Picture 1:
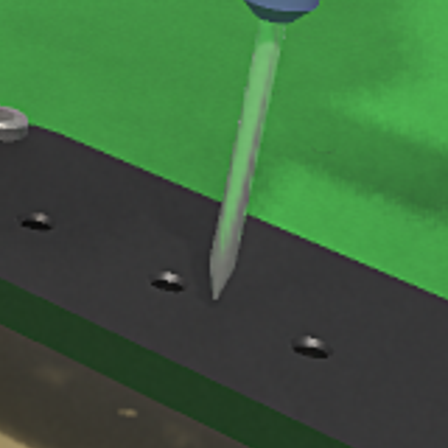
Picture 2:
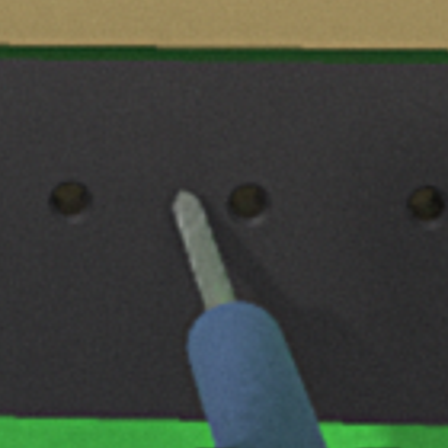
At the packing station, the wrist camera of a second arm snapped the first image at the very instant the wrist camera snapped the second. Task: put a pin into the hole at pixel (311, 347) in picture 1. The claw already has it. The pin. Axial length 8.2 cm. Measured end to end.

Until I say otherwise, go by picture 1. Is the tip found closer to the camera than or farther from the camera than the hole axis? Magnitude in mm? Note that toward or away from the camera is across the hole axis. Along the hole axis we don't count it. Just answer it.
3.3 mm farther

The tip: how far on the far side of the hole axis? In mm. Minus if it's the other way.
3.3

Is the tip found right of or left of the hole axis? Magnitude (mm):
9.6 mm left

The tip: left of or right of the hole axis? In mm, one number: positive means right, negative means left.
-9.6
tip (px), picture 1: [214, 298]
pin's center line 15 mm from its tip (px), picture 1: [245, 153]
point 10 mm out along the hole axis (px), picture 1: [333, 250]
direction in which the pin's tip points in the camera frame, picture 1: [-0.11, 0.90, 0.42]
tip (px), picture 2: [182, 192]
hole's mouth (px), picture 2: [70, 202]
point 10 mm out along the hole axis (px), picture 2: [79, 247]
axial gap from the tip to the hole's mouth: 1.3 mm
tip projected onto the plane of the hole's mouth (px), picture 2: [180, 186]
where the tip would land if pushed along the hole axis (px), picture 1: [212, 311]
